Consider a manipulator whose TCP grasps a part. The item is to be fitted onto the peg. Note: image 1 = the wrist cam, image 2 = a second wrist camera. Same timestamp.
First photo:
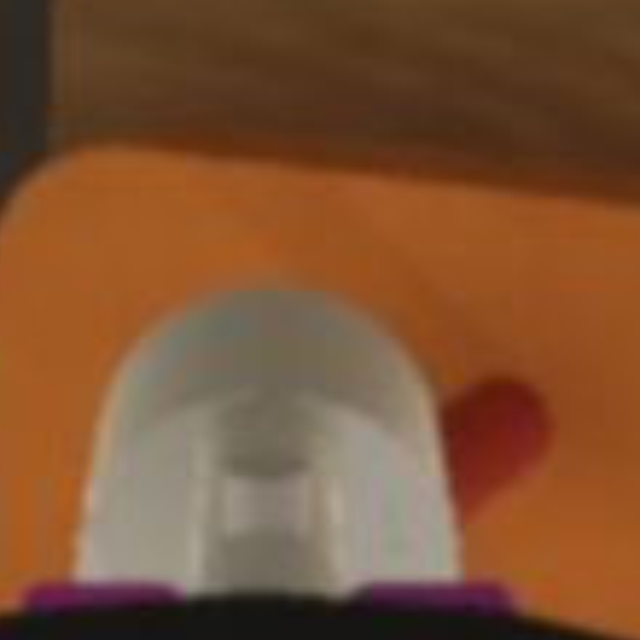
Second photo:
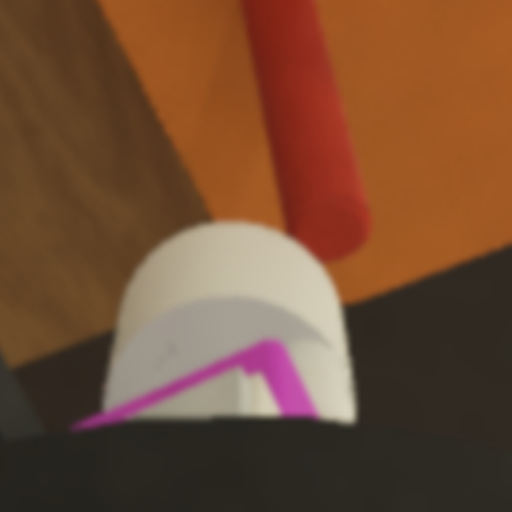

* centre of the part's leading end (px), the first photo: [267, 446]
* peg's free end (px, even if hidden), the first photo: [303, 581]
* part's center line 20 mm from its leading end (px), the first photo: [267, 567]
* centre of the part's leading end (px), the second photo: [230, 329]
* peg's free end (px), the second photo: [330, 234]
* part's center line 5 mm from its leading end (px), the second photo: [230, 348]
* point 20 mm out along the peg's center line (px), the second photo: [363, 378]
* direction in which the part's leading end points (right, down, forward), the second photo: [0.01, -0.35, 0.94]
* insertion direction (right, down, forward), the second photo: [-0.09, -0.66, 0.75]
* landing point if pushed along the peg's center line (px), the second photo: [222, 274]
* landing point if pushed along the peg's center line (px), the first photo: [314, 416]
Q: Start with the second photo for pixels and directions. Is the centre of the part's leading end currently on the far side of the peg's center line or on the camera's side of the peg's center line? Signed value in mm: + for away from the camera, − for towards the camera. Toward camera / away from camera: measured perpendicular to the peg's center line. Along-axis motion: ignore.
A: 2
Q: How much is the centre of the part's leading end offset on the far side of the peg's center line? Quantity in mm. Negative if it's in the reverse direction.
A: 2
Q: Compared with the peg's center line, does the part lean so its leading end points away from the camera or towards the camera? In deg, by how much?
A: away, 22 degrees
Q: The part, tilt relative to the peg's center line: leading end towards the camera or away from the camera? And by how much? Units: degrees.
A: away, 22 degrees
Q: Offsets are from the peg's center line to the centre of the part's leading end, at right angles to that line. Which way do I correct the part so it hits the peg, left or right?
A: right
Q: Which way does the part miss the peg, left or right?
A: left
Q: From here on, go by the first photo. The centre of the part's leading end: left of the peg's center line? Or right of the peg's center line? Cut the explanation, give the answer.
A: right
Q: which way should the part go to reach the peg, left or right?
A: left
